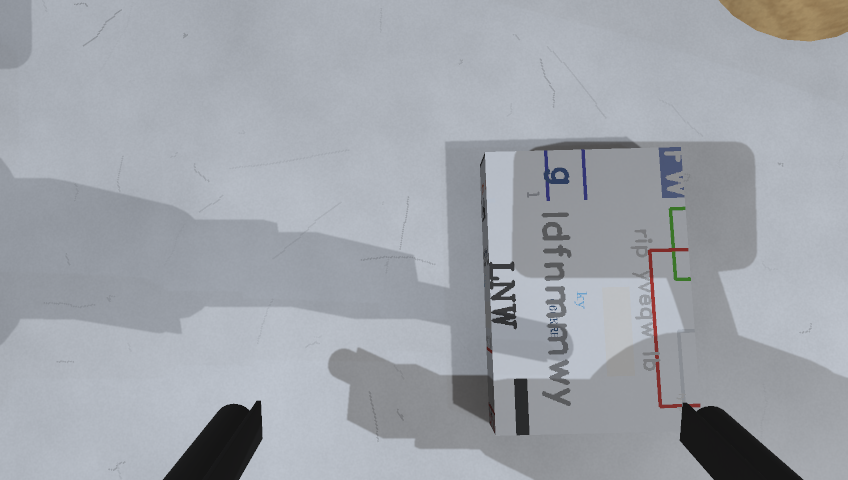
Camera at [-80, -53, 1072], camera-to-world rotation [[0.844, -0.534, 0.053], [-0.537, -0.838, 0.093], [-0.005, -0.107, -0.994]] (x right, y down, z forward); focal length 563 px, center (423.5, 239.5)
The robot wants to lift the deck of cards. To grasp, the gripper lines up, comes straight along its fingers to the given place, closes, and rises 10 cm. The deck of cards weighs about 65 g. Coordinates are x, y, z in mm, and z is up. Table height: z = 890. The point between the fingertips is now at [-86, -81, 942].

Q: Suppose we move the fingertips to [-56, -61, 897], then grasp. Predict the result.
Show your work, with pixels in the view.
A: Open fingertips: [355, 282] and [658, 283]
Their height above the table: 7 mm
Way in: a finger hits the deck of cards at [673, 306].
Answer: A finger hits the deck of cards on the way in.

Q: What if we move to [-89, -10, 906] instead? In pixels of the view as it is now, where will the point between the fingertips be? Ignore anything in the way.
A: [325, 195]

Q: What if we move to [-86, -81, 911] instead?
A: [462, 396]

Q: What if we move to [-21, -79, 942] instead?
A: [704, 260]

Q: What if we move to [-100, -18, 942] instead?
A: [275, 222]

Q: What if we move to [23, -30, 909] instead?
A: [674, 53]

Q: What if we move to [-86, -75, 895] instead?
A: [449, 373]
